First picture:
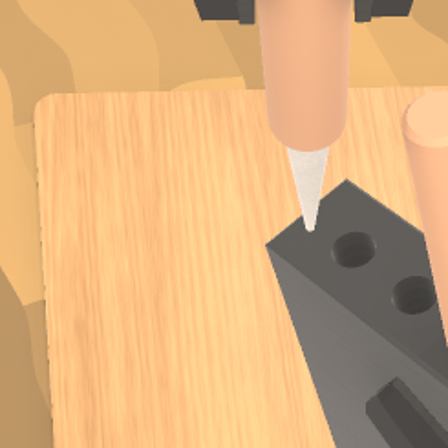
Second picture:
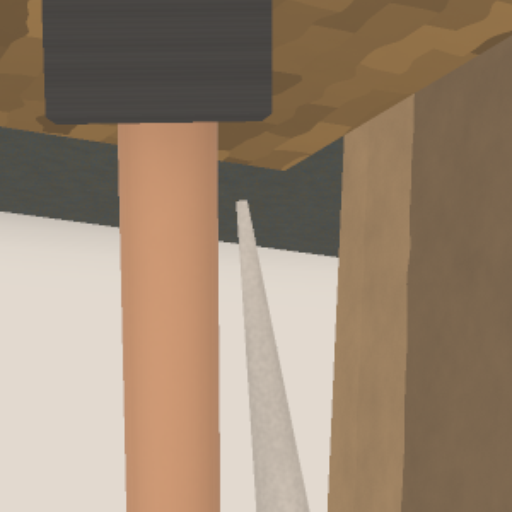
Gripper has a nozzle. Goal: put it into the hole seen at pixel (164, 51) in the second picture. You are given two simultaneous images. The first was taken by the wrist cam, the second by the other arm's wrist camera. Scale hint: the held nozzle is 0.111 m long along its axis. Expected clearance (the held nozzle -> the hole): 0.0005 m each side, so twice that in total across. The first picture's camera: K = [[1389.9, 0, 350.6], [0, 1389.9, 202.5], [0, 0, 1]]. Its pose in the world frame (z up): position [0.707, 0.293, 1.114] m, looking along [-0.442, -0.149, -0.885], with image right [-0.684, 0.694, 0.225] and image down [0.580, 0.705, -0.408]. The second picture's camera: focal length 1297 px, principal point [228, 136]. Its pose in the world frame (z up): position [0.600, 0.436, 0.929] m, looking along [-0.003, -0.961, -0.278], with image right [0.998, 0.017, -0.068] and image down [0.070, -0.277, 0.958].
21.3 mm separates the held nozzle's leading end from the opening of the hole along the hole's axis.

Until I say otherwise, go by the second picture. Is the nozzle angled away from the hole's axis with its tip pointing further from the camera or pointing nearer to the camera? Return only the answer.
further
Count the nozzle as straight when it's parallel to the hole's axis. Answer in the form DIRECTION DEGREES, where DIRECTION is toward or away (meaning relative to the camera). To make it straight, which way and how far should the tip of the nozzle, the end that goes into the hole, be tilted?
toward 22
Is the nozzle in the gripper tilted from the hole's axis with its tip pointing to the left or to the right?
left
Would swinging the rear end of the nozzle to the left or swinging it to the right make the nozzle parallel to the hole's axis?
left
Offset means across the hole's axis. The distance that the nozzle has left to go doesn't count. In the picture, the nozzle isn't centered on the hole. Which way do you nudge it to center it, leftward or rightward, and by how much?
Leftward, 10.9 mm
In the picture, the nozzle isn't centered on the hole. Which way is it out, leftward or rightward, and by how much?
Rightward, 10.9 mm
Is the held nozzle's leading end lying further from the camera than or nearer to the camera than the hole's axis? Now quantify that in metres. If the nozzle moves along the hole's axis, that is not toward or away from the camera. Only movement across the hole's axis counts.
0.0046 m nearer
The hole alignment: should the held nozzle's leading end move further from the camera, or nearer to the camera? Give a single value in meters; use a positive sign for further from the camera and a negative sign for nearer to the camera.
0.0046
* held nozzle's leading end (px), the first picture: [310, 227]
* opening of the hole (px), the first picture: [353, 249]
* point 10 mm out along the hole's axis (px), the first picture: [345, 217]
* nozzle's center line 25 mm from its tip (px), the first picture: [308, 176]
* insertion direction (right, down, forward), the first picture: [0.17, 0.64, 0.75]
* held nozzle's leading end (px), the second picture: [241, 201]
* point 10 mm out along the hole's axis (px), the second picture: [165, 119]
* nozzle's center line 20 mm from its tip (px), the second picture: [260, 339]
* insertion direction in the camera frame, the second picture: [-0.01, -0.98, -0.19]
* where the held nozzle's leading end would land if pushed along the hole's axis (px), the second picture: [241, 54]
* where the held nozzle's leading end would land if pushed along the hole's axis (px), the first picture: [331, 296]
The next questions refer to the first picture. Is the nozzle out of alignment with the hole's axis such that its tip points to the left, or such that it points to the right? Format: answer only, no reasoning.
left
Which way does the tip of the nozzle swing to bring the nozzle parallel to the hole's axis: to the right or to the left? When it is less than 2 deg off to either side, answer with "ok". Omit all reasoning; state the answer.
right
